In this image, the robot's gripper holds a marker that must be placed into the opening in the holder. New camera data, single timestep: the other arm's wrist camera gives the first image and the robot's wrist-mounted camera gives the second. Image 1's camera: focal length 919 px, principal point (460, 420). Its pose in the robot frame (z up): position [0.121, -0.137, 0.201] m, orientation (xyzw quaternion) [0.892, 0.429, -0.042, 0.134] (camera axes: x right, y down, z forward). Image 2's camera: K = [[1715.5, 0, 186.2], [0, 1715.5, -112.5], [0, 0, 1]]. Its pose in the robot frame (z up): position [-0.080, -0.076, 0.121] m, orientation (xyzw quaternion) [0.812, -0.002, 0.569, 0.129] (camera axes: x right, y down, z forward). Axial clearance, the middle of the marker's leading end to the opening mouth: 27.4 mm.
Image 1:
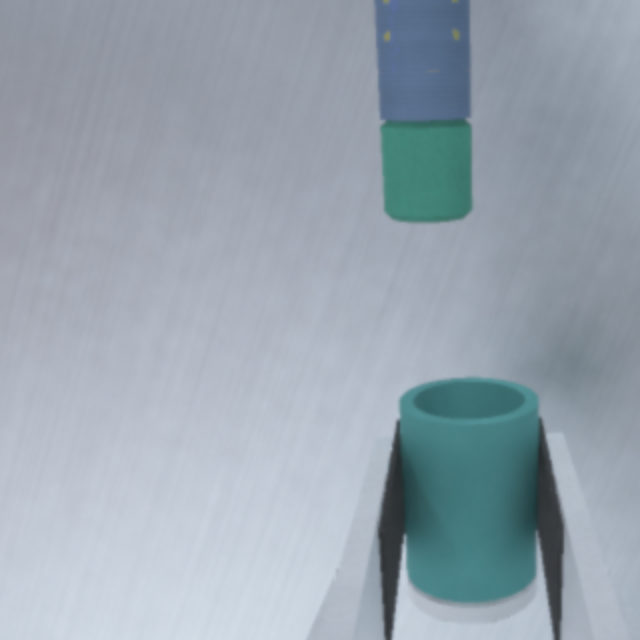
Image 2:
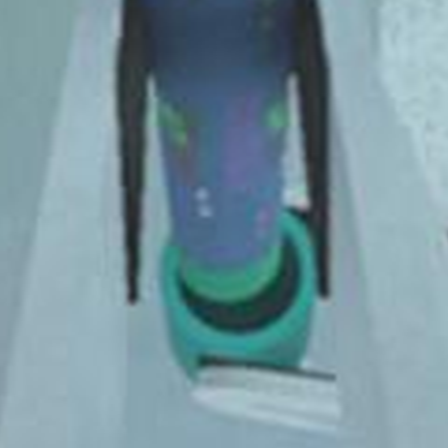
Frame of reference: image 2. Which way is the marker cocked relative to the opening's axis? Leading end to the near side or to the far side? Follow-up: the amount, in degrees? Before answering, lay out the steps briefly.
Leading end at (226, 250)
50 mm back along its center line: (222, 93)
If it were straight, that would be at (222, 93)
The difference has a component of 0.0 px to the far side
At about 10.21 px/mm, that's 0.0 / 10.21 = 0.0 mm
Its rear end leans asin(0.0 / 50) = 0° that way
Final answer: 0°
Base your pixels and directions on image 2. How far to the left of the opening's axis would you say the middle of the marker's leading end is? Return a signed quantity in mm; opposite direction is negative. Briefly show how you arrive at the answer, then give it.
Leading end at (226, 250), opening at (238, 270)
Gap along the axis ≈ 27.4 mm
Pushed straight in, it lands at (228, 310)
Its miss has a component of 10.3 px left
Scale that way ≈ 7.57 px/mm
Offset = 10.3 / 7.57 = 1.4 mm
Final answer: 1.4
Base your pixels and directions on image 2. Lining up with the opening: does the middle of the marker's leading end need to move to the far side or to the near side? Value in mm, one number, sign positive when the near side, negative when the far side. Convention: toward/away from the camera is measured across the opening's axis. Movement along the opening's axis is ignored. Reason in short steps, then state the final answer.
Image 2: leading end at (226, 250), opening at (238, 270)
Image 1: leading end at (428, 217), opening at (469, 399)
Let g be the gap along the axis, d the offset away from image 2's camera, and s the offset to the right in image 2
s ≈ -1.4 mm
In image 2 it looks 2.4 mm out along the axis: 0.27 g + 0.96 d + 0.01 s = 2.4
In image 1 it looks 26.0 mm out along the axis: 0.94 g + 0.05 d - 0.33 s = 26.0
Solving: g = 27.4 mm, d = -5.2 mm
Final answer: -5.2
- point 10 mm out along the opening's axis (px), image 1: (468, 335)
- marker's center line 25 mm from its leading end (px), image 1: (422, 26)
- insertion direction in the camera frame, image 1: [0.02, 0.93, 0.36]
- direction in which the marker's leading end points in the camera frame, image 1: [0.02, 0.93, 0.36]
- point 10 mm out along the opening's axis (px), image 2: (238, 249)
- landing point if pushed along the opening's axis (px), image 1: (434, 398)
